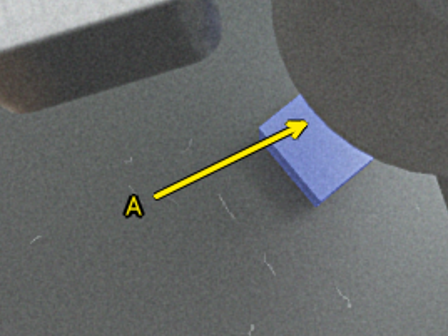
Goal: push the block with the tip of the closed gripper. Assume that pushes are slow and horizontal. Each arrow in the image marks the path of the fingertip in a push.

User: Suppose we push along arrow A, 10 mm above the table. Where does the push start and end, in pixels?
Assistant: From (156, 196) to (303, 124)

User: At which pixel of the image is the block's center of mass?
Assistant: (316, 146)

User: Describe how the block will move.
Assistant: It slides, and turns clockwise by about 45° (seen from above).
